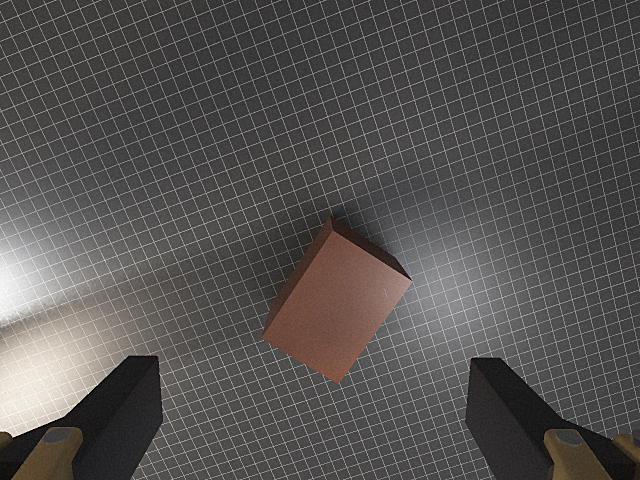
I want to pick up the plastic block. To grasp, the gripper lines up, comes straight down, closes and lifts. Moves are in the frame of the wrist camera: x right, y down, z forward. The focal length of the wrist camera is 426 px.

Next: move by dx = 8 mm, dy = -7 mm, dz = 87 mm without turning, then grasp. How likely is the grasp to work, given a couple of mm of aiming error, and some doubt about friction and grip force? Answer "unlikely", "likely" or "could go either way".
unlikely

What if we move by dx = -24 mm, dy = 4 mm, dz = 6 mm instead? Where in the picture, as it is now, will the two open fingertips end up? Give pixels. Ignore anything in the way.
(89, 395) and (381, 396)

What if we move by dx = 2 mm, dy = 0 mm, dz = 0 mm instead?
(169, 389) and (476, 391)

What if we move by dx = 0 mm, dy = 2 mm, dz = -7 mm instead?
(150, 405) and (476, 407)

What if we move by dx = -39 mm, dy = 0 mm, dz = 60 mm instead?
(122, 340) and (329, 341)

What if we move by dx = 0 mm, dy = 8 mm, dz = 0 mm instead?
(160, 417) and (467, 419)

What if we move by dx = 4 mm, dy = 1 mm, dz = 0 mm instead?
(173, 391) and (480, 393)

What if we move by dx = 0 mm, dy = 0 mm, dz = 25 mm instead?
(188, 364) and (442, 365)
